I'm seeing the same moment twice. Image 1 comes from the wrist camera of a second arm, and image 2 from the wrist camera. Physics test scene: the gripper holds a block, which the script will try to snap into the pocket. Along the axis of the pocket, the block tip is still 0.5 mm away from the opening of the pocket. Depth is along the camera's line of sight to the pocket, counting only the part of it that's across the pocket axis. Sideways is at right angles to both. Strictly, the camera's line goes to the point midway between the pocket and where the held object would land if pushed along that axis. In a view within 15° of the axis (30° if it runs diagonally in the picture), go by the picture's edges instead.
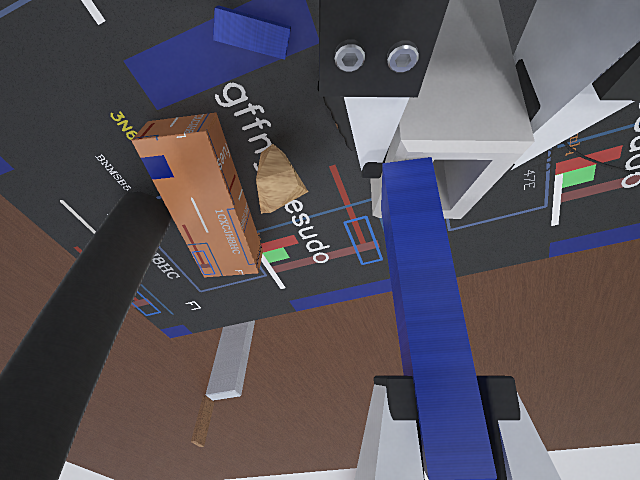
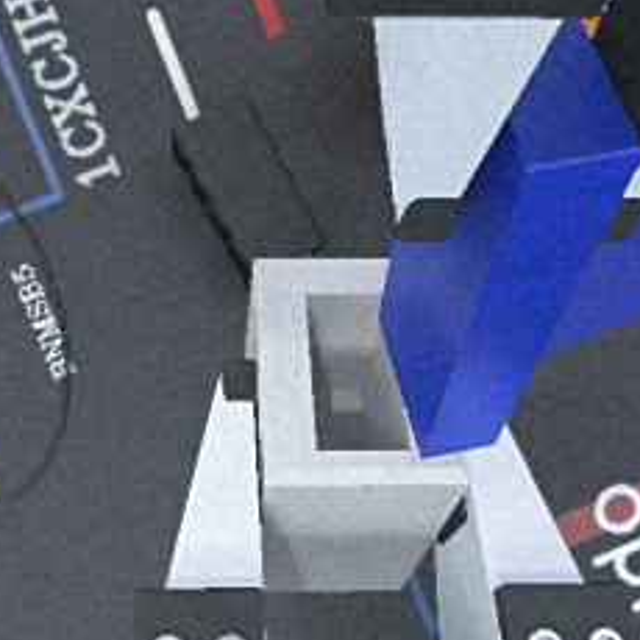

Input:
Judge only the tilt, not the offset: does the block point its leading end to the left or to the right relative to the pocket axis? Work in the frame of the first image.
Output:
left
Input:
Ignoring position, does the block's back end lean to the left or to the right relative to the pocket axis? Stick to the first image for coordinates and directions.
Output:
right
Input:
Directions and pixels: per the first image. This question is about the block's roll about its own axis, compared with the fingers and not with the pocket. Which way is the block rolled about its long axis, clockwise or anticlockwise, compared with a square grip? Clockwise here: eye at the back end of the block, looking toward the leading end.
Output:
anticlockwise
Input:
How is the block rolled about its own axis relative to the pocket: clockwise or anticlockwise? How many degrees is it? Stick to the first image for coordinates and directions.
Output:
anticlockwise, 9 degrees
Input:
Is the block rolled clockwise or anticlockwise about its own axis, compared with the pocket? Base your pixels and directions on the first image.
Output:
anticlockwise
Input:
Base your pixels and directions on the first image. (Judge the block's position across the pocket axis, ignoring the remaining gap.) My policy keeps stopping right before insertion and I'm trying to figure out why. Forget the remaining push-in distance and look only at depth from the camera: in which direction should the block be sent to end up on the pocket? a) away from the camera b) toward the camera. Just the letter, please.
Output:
a
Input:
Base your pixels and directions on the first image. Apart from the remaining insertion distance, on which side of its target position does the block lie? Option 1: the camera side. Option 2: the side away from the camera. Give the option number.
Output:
1
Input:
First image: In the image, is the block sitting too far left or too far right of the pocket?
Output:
Left
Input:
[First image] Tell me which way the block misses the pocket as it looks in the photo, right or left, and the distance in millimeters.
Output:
Left, 10.0 millimeters
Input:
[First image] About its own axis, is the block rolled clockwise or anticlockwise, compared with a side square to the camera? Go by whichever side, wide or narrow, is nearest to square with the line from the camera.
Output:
clockwise
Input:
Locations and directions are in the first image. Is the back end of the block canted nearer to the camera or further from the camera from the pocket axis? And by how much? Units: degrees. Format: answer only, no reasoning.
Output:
further, 1 degree
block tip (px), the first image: (402, 185)
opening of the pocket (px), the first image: (443, 188)
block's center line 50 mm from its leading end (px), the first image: (437, 397)
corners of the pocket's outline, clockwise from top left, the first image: (434, 159), (493, 159), (450, 210), (405, 210)
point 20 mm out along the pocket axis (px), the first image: (453, 260)
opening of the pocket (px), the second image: (355, 368)
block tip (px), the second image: (434, 380)
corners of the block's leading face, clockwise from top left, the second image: (377, 318), (446, 306), (494, 446), (420, 460)
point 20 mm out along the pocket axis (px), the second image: (378, 294)
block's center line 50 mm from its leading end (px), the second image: (511, 148)
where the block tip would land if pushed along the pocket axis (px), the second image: (433, 382)
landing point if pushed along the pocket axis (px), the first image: (402, 183)
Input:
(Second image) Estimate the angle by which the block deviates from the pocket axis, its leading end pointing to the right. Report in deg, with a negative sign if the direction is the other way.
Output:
3
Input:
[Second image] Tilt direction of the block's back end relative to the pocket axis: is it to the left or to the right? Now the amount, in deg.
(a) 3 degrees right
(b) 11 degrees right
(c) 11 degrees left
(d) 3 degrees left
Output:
d
